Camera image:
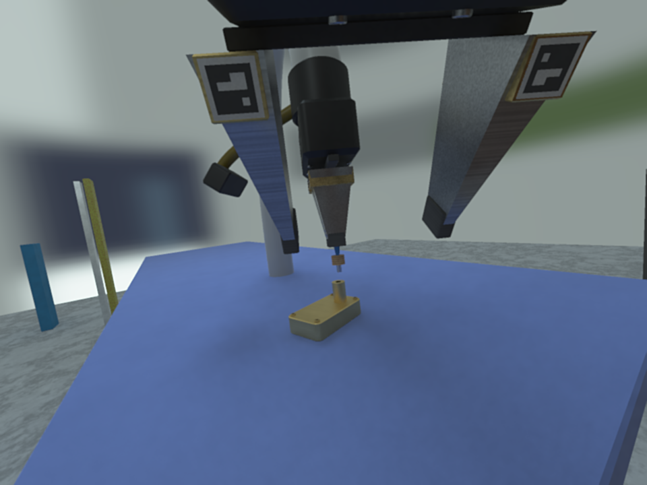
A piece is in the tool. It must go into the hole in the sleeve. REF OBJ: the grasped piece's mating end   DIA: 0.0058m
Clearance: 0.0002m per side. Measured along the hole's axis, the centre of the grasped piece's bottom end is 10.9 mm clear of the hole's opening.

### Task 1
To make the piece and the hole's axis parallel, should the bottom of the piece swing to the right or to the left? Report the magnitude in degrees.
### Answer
0°
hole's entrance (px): (338, 281)
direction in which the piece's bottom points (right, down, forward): [0.11, 0.99, 0.04]
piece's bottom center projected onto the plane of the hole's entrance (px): (340, 281)
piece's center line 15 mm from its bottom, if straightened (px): (338, 259)
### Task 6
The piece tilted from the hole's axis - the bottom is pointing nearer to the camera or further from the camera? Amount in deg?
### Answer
Can't tell exactly from this view: probably between 16° nearer and 20° further. I'd look again from closer, or from another side.
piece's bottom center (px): (339, 271)
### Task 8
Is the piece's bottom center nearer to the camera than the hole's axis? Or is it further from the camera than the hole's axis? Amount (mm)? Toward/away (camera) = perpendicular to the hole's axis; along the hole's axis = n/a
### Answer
Can't tell exactly from this view: somewhere between 9.0 mm nearer and 9.0 mm further. A closer look or another angle would help.
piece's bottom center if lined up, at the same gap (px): (337, 272)
